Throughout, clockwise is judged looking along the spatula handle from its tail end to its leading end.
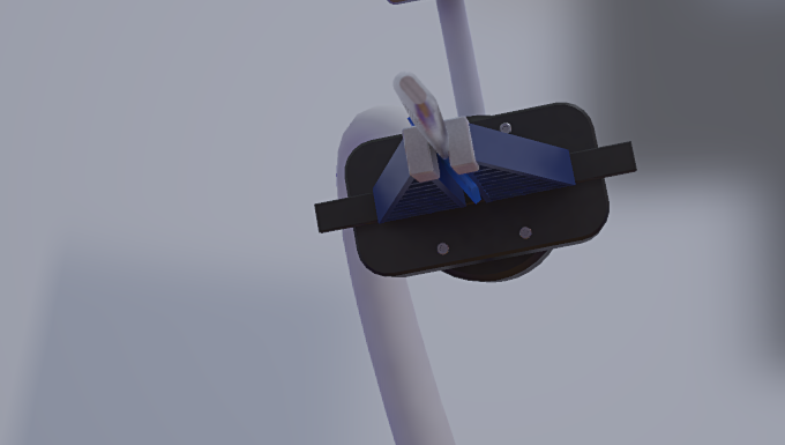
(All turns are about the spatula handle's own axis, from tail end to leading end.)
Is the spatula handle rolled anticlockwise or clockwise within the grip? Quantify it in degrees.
30.4 degrees clockwise

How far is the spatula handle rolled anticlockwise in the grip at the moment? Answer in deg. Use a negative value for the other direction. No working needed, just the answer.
-30.4
